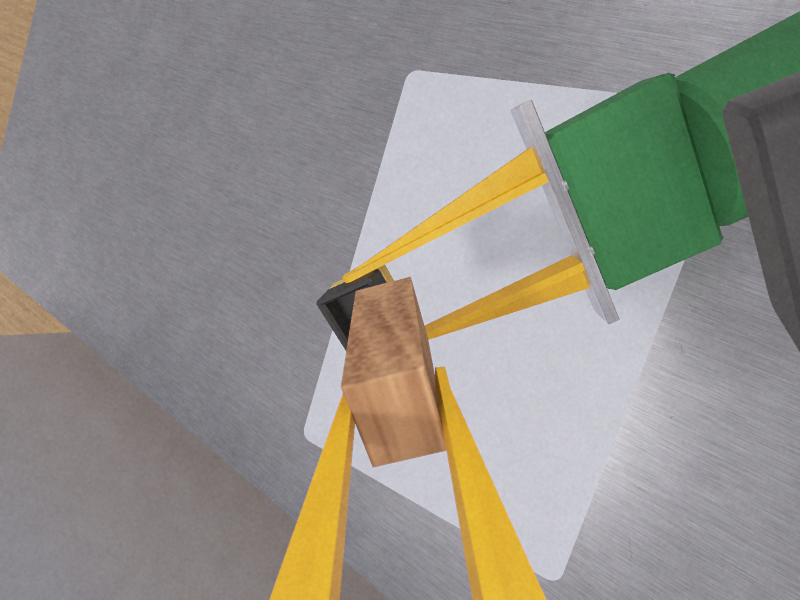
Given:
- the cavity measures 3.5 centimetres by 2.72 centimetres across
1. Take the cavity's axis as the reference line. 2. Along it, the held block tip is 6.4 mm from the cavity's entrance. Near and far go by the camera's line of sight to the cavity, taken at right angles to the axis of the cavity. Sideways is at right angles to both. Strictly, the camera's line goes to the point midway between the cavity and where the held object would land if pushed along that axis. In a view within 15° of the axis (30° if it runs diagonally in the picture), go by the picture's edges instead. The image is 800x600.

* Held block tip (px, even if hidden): [393, 314]
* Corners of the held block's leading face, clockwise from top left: [358, 291], [409, 277], [426, 337], [377, 349]
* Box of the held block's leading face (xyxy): [358, 277, 426, 349]
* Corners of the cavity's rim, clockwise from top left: [324, 305], [367, 287], [400, 344], [358, 359]
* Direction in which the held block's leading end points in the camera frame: [-0.03, -0.41, 0.91]
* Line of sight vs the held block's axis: 26°
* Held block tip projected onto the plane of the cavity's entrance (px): [396, 308]

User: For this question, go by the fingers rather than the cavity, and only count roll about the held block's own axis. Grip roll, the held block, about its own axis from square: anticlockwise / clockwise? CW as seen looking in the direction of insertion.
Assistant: Anticlockwise

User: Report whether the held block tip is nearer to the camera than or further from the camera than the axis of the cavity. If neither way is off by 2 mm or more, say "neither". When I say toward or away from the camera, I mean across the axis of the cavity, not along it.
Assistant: Nearer

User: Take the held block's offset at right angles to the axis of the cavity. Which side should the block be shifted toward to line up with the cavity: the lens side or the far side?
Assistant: the far side

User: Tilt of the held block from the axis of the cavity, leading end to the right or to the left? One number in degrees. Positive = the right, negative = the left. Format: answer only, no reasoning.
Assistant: -13

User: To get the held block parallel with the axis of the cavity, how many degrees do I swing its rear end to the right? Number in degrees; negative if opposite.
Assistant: -13

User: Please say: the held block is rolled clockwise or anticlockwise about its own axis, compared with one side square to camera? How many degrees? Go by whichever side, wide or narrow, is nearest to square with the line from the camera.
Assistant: 14° anticlockwise

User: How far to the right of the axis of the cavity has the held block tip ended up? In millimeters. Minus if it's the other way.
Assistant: +10

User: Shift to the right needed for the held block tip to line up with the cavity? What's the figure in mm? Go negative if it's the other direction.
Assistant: -10

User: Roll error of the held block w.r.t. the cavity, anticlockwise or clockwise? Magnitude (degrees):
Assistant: 14° clockwise

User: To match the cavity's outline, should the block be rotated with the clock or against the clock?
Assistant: against

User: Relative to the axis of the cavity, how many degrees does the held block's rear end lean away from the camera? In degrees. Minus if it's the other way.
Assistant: -10

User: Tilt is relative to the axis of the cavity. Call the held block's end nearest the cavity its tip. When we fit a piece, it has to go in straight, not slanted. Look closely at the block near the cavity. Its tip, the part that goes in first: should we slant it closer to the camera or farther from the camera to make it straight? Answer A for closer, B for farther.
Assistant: A
